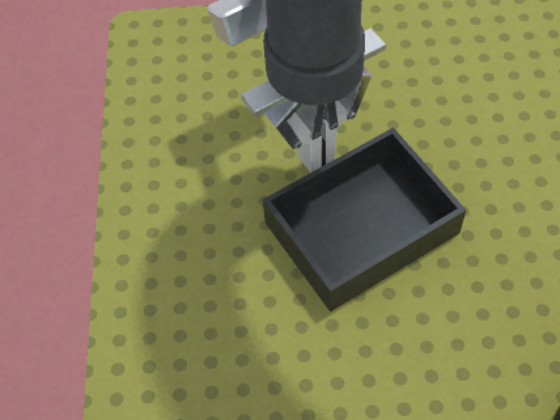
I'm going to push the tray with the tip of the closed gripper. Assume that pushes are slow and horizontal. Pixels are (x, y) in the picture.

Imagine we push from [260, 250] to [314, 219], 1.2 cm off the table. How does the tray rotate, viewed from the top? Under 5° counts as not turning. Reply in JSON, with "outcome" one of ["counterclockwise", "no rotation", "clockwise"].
{"outcome": "clockwise"}
